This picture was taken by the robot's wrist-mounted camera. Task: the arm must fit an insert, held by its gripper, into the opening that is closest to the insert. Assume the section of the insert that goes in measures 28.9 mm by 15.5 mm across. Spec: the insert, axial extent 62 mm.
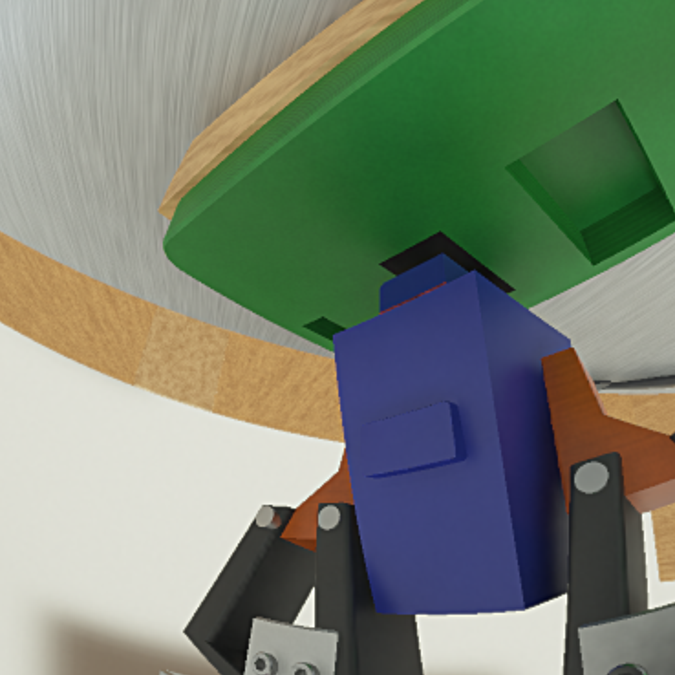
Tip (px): (453, 296)
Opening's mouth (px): (451, 278)
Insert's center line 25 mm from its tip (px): (468, 406)
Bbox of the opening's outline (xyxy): [378, 230, 516, 315]
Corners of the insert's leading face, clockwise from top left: (383, 283), (442, 252), (515, 305), (461, 329)
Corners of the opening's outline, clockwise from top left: (378, 264), (440, 230), (516, 289), (460, 315)
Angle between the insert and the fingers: 13.6°
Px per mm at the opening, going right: 4.6
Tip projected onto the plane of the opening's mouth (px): (451, 278)
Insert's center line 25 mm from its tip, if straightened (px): (468, 406)
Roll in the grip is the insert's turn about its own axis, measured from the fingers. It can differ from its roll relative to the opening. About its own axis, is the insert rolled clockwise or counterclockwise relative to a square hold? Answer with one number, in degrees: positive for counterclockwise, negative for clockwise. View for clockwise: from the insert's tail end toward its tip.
9.3
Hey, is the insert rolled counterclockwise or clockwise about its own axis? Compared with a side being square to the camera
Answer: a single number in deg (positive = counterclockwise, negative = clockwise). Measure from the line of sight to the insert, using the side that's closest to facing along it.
31.7
